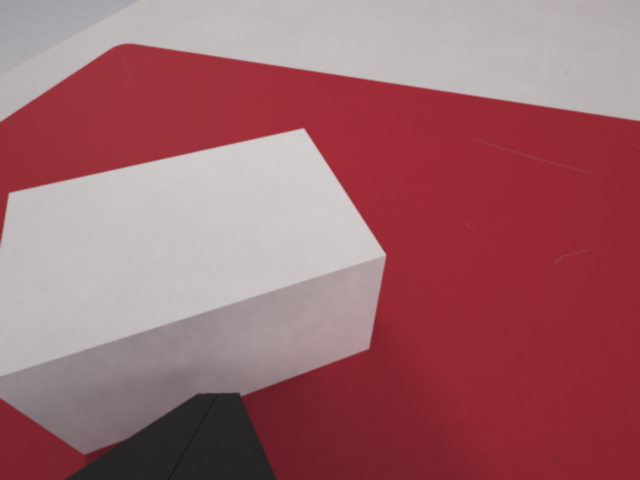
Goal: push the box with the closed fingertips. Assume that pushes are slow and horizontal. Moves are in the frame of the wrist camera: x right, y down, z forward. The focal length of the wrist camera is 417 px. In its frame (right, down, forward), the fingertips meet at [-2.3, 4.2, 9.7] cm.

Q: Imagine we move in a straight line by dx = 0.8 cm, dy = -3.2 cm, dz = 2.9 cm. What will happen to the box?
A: It slides, and turns counterclockwise by about 20° (seen from above).

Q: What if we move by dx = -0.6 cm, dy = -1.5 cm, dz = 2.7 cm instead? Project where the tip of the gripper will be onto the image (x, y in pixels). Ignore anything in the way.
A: [222, 330]
